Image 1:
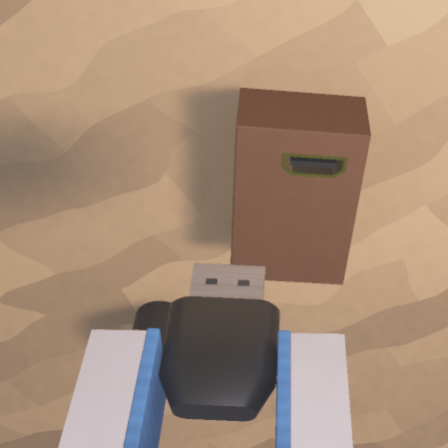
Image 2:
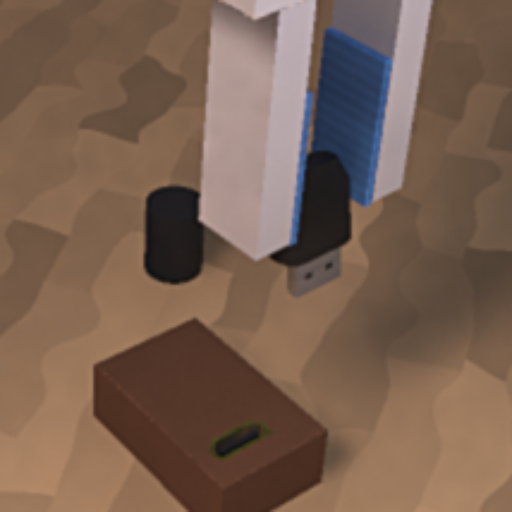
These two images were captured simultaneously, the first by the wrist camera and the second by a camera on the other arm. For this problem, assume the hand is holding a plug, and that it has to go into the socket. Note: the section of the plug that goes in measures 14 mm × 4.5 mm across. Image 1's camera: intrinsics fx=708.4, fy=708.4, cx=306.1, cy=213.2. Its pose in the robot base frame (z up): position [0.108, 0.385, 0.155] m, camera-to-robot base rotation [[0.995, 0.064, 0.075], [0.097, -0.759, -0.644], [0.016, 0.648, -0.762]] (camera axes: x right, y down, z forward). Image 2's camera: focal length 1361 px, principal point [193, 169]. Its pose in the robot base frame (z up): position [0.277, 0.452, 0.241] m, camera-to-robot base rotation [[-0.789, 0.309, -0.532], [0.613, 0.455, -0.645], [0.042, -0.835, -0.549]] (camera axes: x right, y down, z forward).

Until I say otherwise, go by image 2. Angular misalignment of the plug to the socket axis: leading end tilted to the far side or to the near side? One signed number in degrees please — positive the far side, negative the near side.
-9

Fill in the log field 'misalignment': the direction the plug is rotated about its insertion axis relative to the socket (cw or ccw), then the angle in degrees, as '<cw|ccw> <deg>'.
ccw 3

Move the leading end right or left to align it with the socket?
left

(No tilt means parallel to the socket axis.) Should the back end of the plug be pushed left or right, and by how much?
Right, 7°

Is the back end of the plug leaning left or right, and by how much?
Left, 7°

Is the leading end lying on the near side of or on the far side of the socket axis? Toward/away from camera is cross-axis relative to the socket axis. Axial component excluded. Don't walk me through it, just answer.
far side
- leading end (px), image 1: [230, 270]
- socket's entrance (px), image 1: [313, 166]
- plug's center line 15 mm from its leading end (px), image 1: [222, 337]
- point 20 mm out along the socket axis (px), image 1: [315, 220]
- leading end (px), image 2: [311, 284]
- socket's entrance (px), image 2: [238, 438]
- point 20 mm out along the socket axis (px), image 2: [243, 373]
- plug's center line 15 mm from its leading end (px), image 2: [310, 224]
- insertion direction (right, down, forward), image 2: [-0.04, 0.84, 0.55]
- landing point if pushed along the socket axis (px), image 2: [297, 409]
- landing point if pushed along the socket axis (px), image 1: [240, 158]
